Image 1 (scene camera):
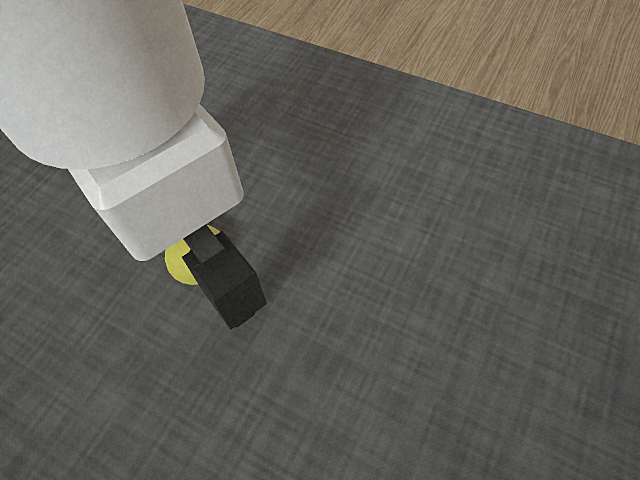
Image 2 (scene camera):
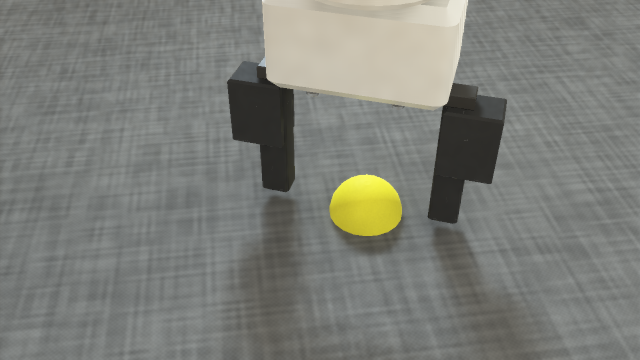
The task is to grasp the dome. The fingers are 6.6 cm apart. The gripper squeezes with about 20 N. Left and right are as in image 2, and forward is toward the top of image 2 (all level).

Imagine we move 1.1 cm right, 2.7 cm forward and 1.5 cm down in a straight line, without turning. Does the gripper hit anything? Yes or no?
Yes
